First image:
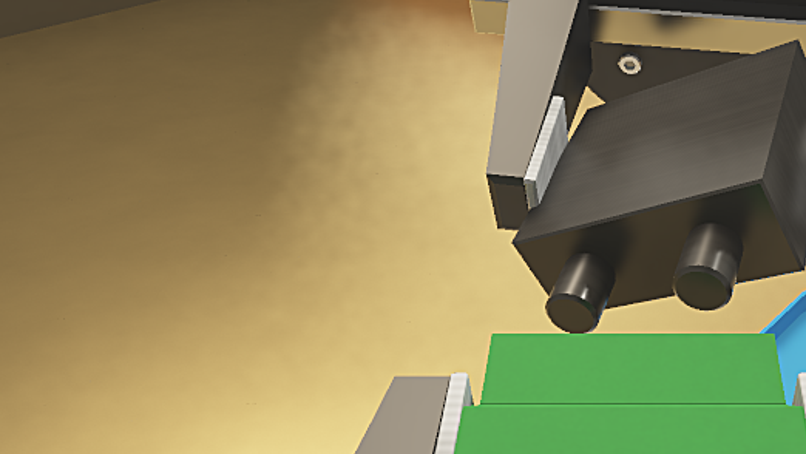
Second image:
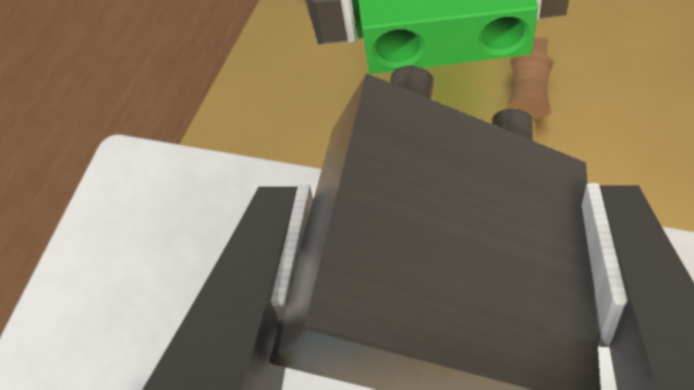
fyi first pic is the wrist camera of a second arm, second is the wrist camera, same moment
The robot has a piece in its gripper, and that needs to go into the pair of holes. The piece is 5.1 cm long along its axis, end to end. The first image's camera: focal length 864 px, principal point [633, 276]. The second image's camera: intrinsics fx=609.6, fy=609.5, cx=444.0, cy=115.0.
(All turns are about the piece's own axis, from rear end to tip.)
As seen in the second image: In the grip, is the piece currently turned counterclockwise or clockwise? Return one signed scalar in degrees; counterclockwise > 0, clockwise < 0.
-27
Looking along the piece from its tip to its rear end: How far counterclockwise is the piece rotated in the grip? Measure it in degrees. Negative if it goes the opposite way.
27
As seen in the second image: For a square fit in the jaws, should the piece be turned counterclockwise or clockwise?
counterclockwise
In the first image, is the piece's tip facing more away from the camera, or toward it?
toward
